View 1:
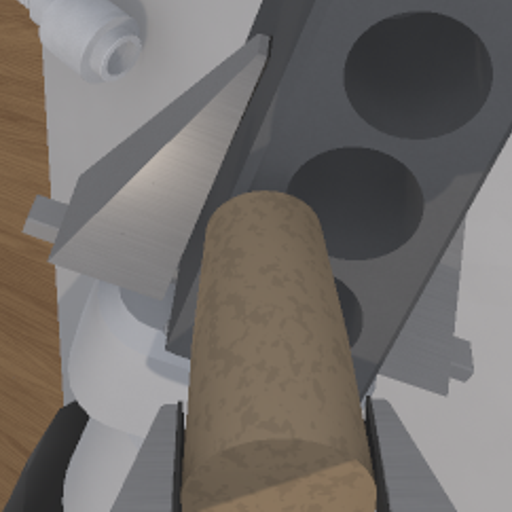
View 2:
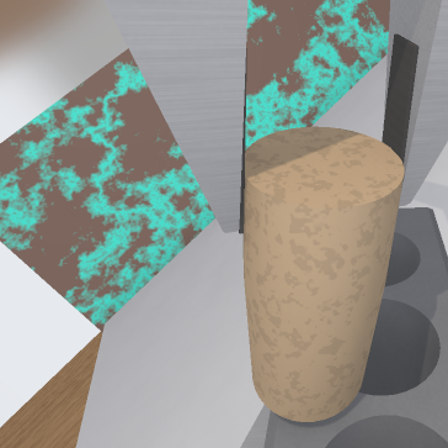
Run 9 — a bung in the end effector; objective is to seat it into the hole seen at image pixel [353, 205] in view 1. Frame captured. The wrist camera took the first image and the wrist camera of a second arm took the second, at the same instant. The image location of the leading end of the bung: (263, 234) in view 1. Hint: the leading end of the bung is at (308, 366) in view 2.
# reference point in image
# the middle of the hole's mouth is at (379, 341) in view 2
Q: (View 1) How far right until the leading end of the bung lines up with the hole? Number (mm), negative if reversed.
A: 17.0
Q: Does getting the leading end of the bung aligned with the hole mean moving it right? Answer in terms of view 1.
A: yes
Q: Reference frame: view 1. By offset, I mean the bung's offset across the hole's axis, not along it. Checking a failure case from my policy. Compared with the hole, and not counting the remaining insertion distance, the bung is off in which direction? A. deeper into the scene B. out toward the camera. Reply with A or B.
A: A
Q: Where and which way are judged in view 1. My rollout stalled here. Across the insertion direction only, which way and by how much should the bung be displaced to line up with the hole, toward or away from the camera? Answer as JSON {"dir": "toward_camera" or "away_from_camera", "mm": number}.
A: {"dir": "toward_camera", "mm": 3.6}
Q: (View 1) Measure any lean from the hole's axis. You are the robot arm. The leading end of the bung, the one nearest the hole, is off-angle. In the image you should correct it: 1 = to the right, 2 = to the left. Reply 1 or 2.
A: 1
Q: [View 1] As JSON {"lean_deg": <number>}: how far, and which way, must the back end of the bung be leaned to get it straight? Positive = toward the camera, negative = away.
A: {"lean_deg": 5}
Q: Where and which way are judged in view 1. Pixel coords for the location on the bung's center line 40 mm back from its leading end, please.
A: (276, 463)
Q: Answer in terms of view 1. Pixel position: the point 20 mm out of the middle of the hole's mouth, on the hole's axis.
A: (362, 290)
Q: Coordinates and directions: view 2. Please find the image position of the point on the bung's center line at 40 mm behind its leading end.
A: (322, 186)
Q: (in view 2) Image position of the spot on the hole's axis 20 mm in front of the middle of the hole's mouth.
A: (378, 261)
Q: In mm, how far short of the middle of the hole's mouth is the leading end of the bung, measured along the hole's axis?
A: 4.0 mm
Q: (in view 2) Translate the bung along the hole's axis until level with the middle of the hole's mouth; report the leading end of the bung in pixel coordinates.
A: (309, 382)
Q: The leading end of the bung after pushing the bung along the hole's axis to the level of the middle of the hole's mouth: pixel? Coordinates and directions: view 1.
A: (264, 219)
